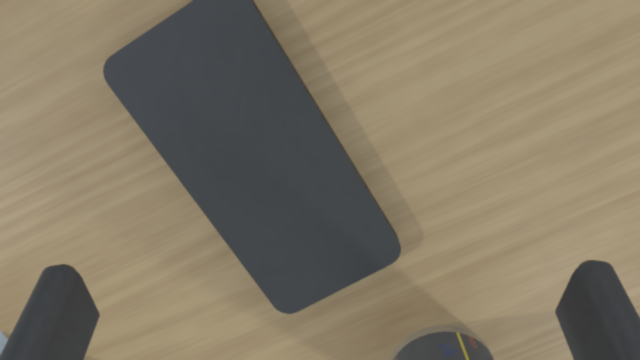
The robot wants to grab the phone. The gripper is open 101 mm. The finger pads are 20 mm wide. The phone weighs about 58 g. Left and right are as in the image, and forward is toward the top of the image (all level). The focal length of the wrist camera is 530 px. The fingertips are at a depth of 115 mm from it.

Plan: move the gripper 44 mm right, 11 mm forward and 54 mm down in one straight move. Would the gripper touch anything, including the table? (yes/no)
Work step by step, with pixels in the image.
Path of the gripper's tip: (326, 286) to (470, 160)
Height above the table: 116 mm to 63 mm
Nothing is in the way.
Answer: no

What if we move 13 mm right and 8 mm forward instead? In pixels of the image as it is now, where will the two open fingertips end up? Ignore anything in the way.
(148, 255) and (628, 251)

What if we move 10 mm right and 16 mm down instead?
(160, 252) and (573, 248)

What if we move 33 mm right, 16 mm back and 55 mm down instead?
(270, 237) and (582, 234)
